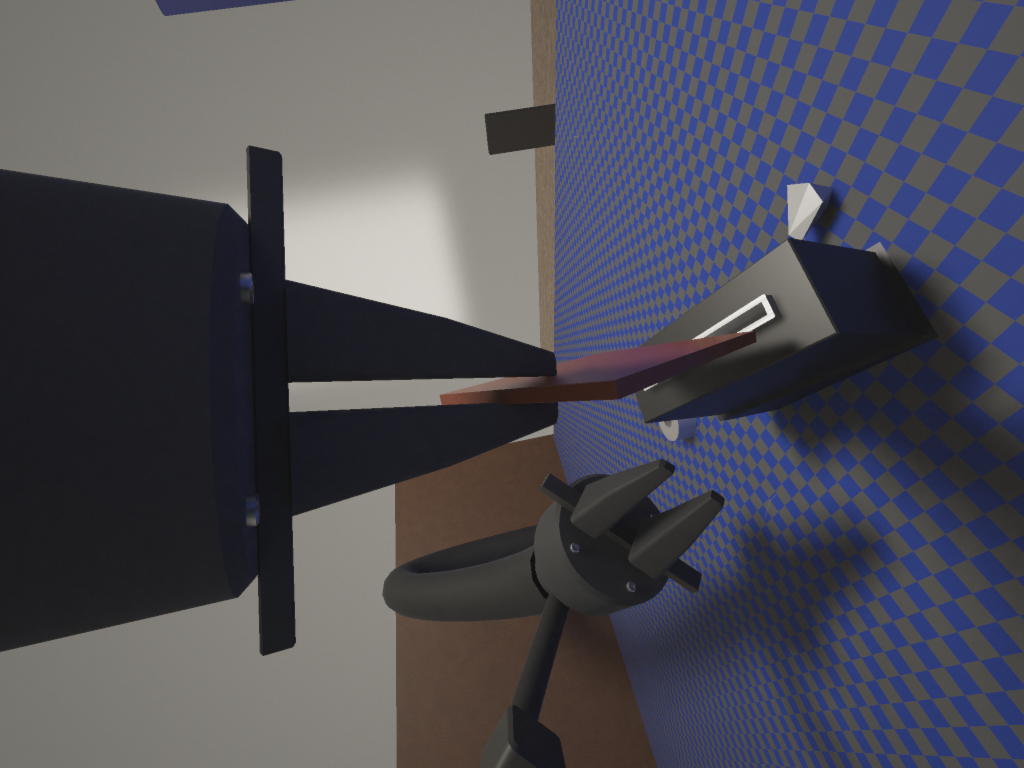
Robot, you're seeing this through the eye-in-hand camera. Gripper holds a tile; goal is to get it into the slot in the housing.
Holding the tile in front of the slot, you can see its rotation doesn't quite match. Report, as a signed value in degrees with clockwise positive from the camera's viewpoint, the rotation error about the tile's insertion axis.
+21 degrees

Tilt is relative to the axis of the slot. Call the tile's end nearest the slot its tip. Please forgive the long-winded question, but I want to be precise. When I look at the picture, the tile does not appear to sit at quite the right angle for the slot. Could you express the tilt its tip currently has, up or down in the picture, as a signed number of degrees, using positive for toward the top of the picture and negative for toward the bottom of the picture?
+8°

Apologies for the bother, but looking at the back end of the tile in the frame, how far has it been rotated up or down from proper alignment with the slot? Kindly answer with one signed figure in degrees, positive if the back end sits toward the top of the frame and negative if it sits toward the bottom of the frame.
-8°

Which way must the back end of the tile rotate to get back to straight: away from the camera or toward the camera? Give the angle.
Away from the camera, 18°

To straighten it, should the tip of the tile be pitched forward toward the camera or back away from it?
The tip should be pitched forward toward the camera.

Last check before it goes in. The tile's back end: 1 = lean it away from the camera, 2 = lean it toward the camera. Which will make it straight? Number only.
1

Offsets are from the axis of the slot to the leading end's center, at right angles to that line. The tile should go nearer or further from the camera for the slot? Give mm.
Further, 2 mm.

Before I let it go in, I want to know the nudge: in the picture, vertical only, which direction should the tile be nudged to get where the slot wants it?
Down

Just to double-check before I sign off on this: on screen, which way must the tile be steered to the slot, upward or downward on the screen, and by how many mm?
Downward, 1 mm
